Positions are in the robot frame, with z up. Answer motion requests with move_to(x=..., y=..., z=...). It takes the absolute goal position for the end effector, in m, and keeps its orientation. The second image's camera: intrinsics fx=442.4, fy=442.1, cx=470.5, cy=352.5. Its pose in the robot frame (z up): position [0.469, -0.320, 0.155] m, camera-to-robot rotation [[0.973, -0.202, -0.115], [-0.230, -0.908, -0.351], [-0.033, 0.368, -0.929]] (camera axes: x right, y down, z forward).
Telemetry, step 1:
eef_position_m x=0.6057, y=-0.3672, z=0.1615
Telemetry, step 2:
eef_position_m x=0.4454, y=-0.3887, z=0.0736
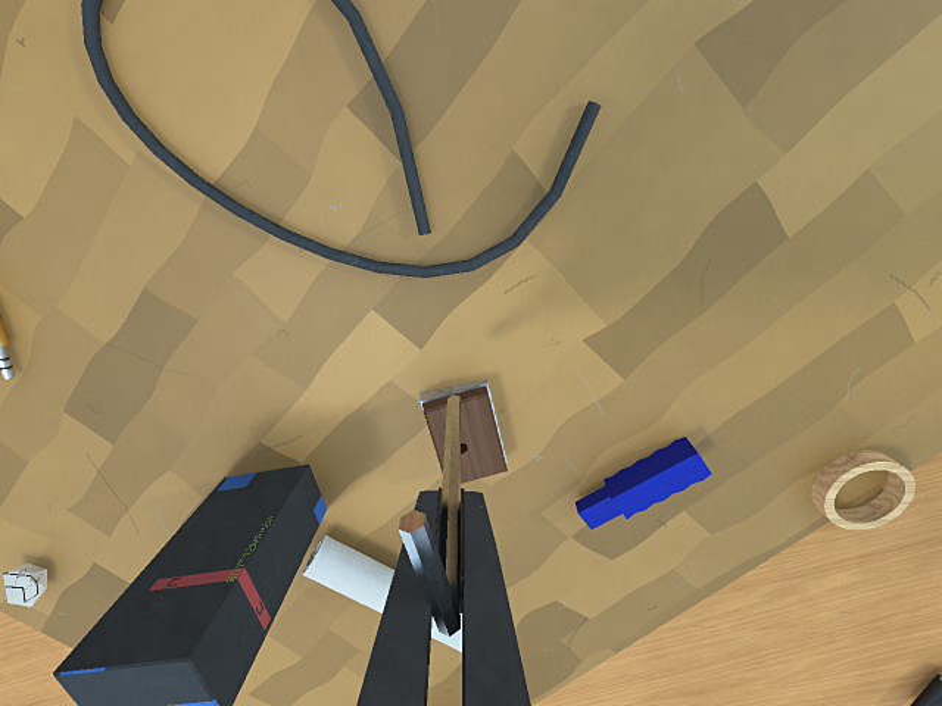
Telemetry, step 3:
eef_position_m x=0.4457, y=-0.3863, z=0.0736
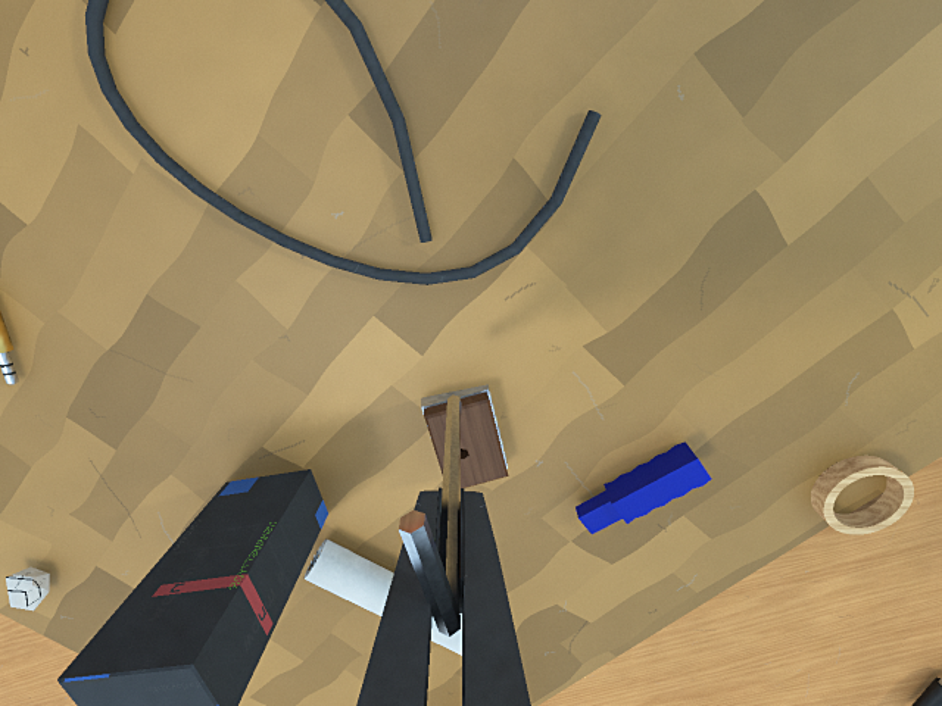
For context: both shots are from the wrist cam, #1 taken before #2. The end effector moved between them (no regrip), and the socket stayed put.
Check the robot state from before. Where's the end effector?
x=0.4457, y=-0.3863, z=0.0736
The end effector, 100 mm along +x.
move_to(x=0.5457, y=-0.3863, z=0.0736)
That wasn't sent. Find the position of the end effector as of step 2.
x=0.4454, y=-0.3887, z=0.0736
